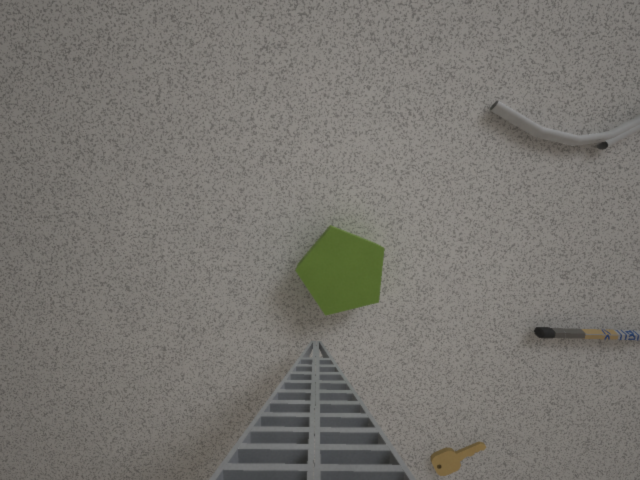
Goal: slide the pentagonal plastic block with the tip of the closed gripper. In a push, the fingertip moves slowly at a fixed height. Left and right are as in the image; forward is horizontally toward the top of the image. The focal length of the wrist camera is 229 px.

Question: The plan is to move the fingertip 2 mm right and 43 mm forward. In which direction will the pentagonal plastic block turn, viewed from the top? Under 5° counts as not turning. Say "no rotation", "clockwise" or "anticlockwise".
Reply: clockwise

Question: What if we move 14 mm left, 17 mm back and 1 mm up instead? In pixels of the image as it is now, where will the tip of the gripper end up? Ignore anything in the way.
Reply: [297, 366]

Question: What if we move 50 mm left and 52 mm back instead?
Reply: [247, 410]

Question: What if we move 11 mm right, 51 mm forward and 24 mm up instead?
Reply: [334, 284]
